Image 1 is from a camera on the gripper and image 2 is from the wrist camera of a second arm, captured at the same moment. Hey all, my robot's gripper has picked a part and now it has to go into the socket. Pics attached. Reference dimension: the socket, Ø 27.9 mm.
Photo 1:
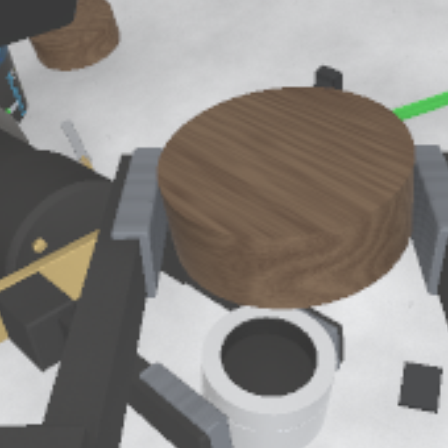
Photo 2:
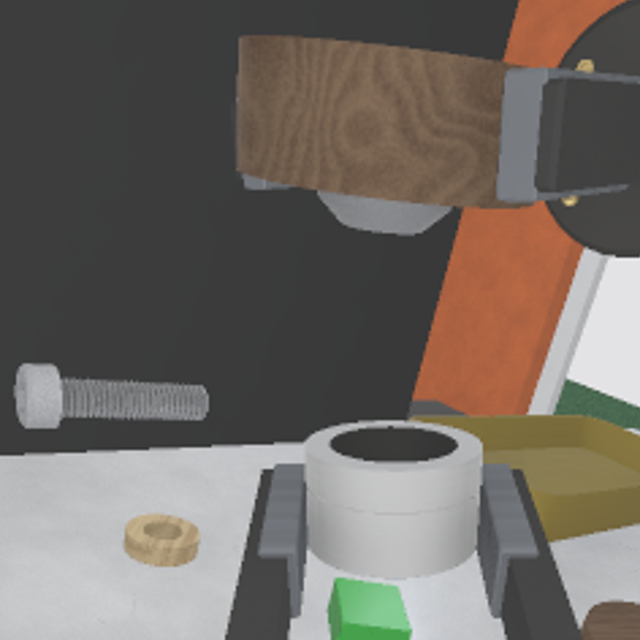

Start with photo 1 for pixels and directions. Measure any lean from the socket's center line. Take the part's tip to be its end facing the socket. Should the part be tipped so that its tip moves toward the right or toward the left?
Its tip should move toward the left.

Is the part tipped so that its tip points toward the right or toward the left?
Its tip points toward the right.

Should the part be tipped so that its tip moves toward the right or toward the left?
Its tip should move toward the left.

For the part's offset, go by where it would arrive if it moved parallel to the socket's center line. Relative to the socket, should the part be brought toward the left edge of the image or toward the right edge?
It should be brought toward the left edge.
